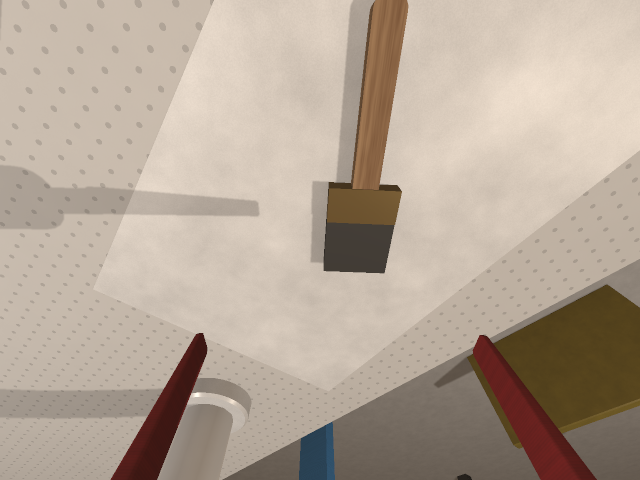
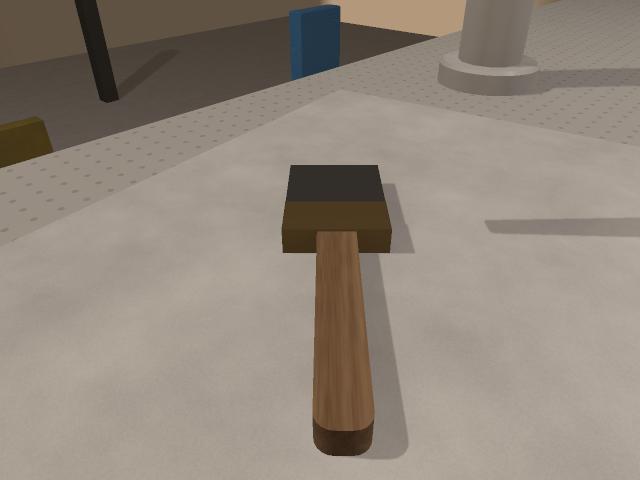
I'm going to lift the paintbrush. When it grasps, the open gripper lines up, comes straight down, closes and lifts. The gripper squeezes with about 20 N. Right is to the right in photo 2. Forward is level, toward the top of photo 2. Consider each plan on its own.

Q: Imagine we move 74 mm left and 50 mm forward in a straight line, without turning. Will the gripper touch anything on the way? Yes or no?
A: No

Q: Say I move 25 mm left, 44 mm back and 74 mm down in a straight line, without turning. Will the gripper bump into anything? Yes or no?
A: No

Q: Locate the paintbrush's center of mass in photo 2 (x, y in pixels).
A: [336, 238]

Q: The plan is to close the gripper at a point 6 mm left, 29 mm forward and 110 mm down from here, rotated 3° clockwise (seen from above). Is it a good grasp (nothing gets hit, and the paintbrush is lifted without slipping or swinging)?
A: Yes

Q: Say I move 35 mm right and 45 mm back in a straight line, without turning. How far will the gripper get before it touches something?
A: All the way

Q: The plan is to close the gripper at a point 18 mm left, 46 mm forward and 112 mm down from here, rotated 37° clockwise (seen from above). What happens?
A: It slips out as the fingers close.
